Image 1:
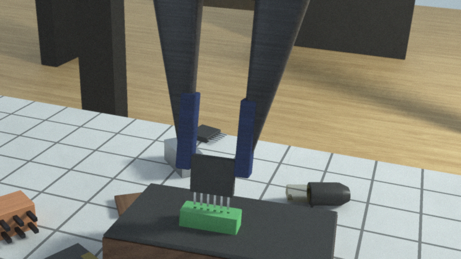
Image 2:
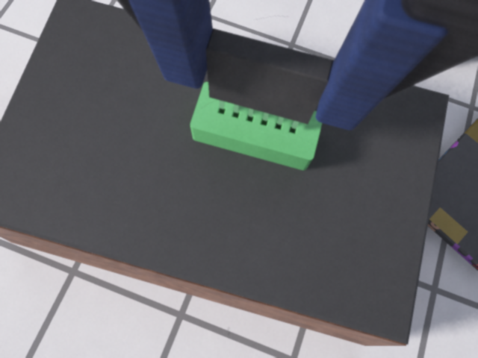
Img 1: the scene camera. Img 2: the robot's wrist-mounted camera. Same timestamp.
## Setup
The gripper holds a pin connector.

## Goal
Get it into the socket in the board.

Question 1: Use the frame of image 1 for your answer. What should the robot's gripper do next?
It's lined up and straight, so push it straight in.
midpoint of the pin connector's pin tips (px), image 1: [211, 206]
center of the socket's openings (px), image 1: [211, 209]
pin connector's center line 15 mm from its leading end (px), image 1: [212, 179]
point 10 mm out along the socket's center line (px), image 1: [212, 192]
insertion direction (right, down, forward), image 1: [-0.06, 0.95, 0.31]
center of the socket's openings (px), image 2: [257, 120]
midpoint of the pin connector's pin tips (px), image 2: [258, 116]
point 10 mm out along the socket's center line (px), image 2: [260, 101]
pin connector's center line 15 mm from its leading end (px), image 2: [263, 86]
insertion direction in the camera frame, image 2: [-0.03, 0.26, 0.96]
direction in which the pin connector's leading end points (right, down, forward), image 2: [-0.04, 0.27, 0.96]
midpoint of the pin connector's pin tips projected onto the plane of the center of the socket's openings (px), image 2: [257, 119]
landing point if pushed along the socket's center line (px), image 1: [211, 210]

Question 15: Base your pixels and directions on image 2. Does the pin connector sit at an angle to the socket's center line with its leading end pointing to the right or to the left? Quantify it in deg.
0.2° left
